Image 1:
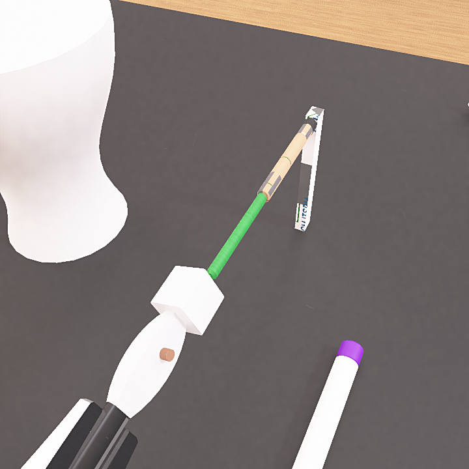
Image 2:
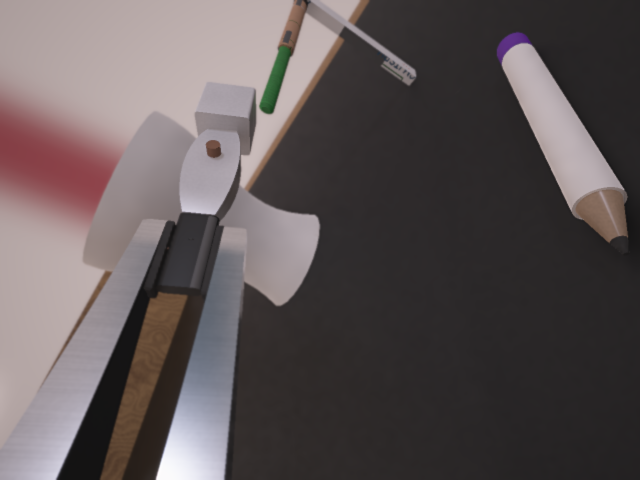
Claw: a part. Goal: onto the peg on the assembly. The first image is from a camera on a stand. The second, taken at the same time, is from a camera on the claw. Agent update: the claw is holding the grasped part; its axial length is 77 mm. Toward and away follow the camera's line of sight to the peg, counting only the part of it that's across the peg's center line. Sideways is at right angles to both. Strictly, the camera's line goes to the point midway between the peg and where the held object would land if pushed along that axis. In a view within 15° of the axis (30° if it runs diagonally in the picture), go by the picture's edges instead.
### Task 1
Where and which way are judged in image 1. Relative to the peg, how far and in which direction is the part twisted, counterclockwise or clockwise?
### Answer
It's twisted 24° counterclockwise.
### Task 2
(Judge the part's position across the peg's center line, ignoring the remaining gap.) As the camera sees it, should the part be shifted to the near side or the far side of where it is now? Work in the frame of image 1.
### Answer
the far side
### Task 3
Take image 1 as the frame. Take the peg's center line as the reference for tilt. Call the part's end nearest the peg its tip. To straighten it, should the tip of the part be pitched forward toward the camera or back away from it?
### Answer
The tip should be pitched back away from the camera.
